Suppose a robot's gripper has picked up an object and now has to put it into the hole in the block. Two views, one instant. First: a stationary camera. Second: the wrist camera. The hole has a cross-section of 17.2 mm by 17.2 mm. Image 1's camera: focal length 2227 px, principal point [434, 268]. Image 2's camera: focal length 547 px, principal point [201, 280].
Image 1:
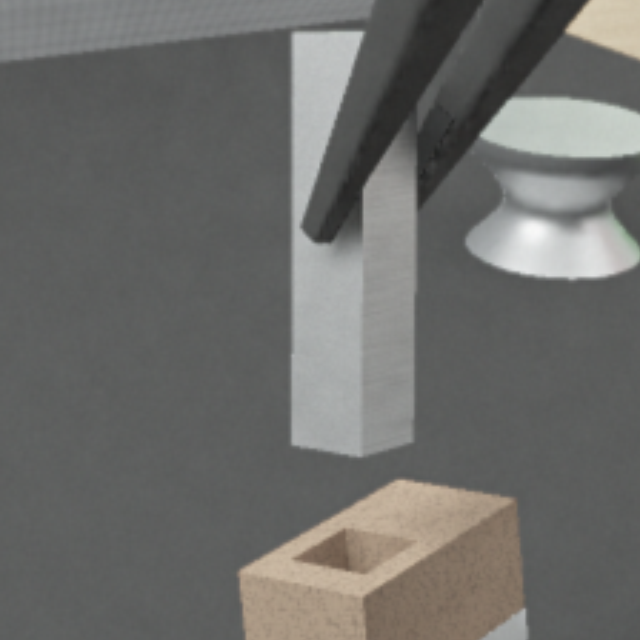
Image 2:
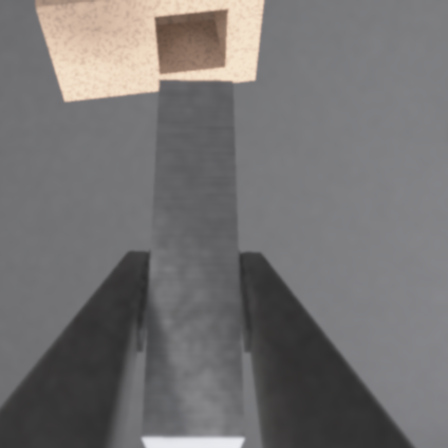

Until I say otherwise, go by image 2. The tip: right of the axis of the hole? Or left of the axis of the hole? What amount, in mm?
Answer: Left, 2 mm
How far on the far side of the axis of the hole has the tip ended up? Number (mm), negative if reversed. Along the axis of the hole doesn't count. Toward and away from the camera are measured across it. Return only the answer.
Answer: -1
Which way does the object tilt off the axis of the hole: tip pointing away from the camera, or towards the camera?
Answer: Away
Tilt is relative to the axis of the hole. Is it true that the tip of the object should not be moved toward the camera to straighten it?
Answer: No
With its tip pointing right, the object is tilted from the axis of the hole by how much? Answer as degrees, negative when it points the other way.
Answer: 8.3
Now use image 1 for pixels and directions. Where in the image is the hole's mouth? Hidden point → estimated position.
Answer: [354, 550]
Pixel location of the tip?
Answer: [352, 443]
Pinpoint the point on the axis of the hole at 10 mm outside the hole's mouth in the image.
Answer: [350, 499]
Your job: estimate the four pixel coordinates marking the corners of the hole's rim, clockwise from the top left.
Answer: [289, 559], [345, 527], [419, 541], [365, 574]
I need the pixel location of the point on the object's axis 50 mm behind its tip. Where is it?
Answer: [354, 171]
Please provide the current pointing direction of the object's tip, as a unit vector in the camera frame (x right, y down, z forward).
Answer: [-0.01, 0.99, 0.14]
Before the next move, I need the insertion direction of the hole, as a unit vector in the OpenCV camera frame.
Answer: [0.08, 0.96, 0.26]
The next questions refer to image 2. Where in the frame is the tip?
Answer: [195, 106]
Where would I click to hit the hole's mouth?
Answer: [192, 43]
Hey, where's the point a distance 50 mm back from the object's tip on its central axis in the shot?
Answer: [194, 310]
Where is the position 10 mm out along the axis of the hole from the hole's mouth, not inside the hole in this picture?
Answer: [197, 73]
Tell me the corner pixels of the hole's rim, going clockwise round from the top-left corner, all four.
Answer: [154, 16], [228, 8], [225, 67], [159, 74]
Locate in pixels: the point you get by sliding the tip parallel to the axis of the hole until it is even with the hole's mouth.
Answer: [184, 43]
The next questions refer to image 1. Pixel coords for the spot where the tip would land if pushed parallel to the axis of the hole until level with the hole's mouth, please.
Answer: [362, 547]
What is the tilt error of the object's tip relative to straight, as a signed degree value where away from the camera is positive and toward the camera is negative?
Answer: -6.4°
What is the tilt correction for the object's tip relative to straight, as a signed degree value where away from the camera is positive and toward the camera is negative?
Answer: +6.4°
